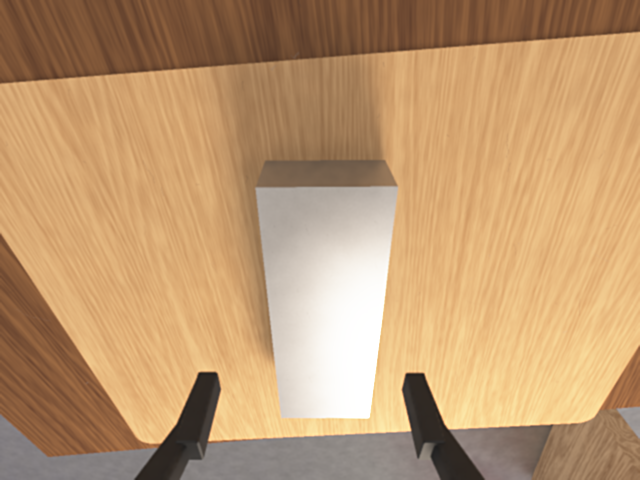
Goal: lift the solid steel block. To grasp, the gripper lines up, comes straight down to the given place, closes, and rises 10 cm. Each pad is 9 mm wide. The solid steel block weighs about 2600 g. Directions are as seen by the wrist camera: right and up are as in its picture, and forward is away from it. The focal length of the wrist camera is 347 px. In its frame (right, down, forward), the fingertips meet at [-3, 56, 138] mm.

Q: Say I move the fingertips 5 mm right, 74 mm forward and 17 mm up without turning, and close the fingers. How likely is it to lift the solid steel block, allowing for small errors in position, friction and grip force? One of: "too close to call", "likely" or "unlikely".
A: too close to call

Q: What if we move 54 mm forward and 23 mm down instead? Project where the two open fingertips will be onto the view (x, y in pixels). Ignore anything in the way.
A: [248, 382] and [379, 383]

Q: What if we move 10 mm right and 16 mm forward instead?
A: [252, 365] and [415, 366]

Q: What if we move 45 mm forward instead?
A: [244, 345] and [382, 346]

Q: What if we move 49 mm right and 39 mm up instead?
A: [342, 282] and [524, 284]
